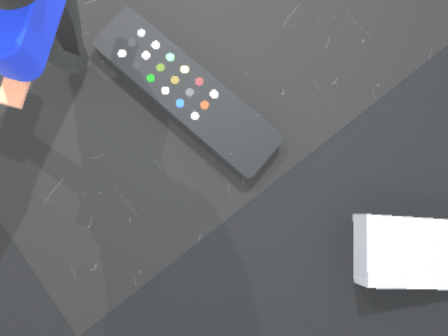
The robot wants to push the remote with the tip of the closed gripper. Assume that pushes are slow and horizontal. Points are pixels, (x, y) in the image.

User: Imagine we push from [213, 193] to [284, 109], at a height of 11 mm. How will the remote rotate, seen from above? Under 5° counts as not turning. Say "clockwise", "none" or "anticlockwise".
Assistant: anticlockwise
